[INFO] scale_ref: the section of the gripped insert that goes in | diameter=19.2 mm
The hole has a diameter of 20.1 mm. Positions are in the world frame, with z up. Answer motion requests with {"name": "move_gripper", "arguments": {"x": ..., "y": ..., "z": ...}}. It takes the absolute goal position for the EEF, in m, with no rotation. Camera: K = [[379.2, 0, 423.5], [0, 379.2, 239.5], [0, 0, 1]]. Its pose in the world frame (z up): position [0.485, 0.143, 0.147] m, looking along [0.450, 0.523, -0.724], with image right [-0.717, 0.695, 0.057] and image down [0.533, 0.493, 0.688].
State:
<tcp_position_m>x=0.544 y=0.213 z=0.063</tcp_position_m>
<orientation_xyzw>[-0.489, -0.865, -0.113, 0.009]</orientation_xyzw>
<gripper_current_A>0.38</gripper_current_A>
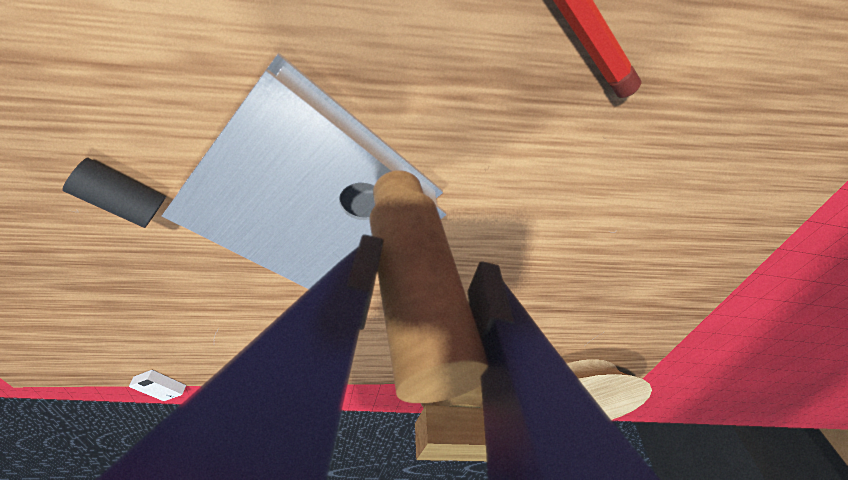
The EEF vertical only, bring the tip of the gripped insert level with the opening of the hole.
{"name": "move_gripper", "arguments": {"x": 0.544, "y": 0.213, "z": 0.058}}

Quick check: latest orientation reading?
[-0.489, -0.865, -0.113, 0.009]
